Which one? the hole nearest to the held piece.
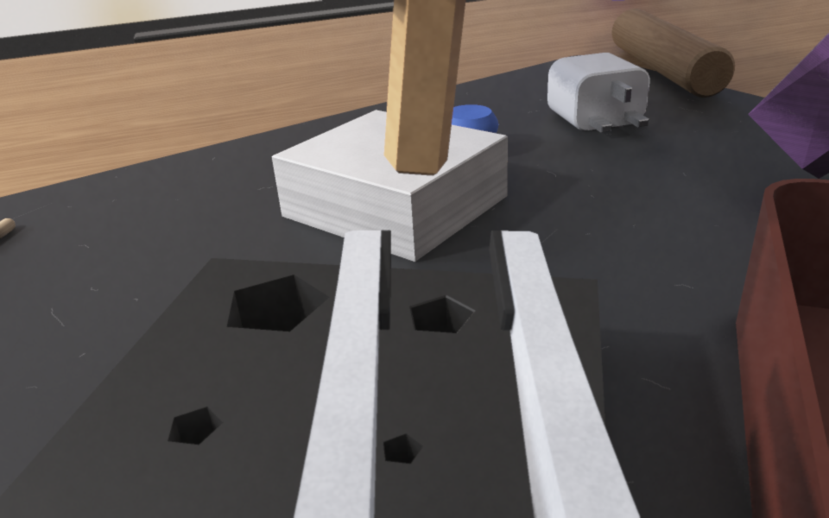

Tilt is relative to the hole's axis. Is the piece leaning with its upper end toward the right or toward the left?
Its upper end is leaning toward the right.
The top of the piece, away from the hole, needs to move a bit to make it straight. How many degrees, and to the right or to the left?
8° to the left
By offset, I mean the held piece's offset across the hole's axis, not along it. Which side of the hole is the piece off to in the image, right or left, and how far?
Left, 4.4 mm
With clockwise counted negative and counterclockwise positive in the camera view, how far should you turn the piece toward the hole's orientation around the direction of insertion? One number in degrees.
-12°
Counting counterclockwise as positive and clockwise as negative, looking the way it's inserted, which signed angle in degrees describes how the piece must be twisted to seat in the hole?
-12°
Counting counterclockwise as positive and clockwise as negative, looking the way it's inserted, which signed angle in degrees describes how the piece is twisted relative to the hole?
12°
